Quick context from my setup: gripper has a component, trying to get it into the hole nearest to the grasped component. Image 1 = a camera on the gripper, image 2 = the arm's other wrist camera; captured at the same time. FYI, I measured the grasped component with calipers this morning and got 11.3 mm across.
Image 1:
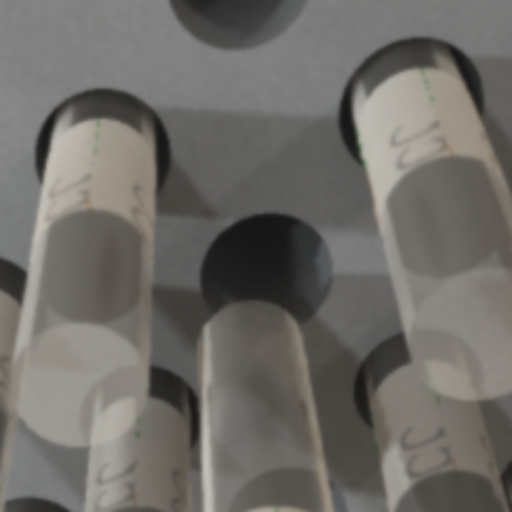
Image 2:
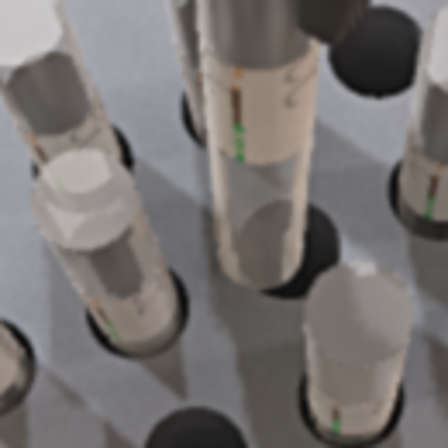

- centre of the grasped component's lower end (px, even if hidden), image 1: [249, 346]
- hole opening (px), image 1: [266, 276]
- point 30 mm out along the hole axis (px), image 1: [279, 409]
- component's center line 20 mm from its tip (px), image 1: [258, 428]
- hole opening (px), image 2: [289, 249]
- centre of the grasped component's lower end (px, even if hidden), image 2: [259, 251]
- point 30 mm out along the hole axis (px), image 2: [284, 183]
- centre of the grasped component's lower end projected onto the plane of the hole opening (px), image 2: [262, 267]
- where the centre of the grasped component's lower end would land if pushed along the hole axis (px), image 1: [246, 311]
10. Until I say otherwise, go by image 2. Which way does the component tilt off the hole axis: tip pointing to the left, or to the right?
left
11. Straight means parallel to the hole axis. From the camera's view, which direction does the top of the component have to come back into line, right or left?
Left
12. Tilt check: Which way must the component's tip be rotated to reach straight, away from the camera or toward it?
The tip must be rotated 3° away from the camera.
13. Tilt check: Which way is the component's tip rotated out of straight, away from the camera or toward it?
The tip is rotated 3° toward the camera.
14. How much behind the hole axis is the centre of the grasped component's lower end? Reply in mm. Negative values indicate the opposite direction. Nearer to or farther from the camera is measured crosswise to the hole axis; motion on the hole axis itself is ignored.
-2
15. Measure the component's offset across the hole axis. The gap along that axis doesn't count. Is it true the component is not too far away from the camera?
Yes
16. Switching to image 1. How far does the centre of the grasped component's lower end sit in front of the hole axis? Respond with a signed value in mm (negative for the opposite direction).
-4
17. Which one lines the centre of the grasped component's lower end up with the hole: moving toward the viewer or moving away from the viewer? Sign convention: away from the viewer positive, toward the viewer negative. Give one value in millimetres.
-4
